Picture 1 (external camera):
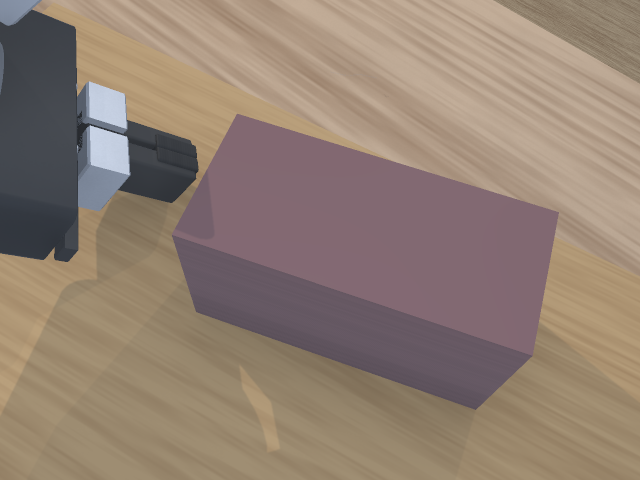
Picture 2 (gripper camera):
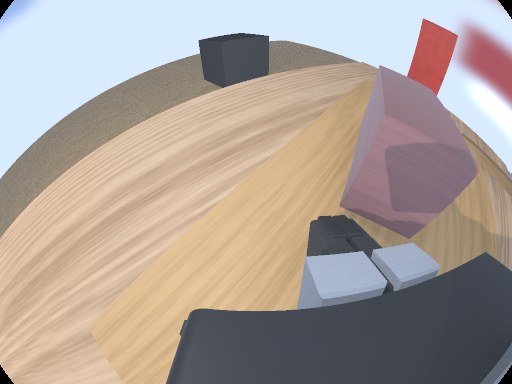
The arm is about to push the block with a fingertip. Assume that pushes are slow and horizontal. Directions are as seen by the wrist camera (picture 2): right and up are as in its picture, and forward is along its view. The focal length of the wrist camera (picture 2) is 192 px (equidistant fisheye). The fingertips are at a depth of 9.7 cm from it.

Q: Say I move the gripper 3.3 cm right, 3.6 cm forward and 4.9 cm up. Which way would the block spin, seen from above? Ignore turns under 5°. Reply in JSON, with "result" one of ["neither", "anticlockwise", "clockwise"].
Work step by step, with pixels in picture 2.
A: The push goes from (328, 238) to (350, 160).
In picture 2, it goes mostly up.
The center of mass is at (400, 134). Projected to the push's height, it's at (389, 155).
The push's line passes left of the center of mass.
Pushing up, left of the center of mass, turns it clockwise.
Answer: {"result": "clockwise"}
